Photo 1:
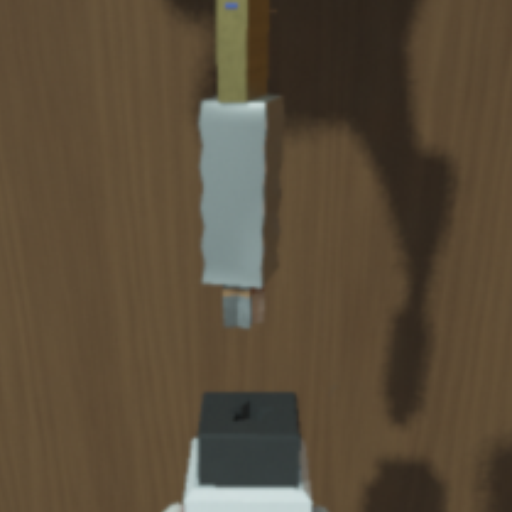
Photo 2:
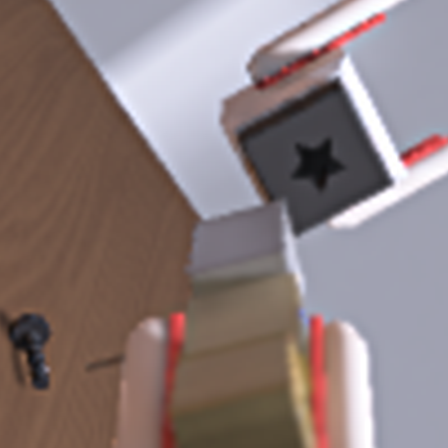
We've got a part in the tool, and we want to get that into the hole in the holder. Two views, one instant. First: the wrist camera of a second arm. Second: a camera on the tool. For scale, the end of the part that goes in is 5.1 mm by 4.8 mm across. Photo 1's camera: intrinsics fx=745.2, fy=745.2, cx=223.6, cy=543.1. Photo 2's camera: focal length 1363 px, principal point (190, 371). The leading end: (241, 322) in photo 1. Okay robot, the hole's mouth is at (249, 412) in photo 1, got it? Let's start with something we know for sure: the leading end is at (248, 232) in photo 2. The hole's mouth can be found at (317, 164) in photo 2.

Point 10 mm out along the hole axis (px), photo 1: (250, 326)
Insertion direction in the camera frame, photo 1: [0.00, 0.81, 0.59]
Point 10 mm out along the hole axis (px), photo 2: (321, 185)
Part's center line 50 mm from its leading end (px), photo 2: (243, 429)
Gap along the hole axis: 7.6 mm
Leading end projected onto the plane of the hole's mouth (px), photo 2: (248, 214)
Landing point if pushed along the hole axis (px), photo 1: (240, 382)
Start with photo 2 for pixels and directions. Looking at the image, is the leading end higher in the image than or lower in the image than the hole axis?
Lower
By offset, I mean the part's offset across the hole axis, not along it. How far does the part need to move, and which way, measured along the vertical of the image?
5.1 mm toward the top
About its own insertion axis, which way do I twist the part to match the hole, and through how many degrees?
Counterclockwise, through 14.0 degrees.
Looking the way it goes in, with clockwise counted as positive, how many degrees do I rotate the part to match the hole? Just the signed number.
-14.0
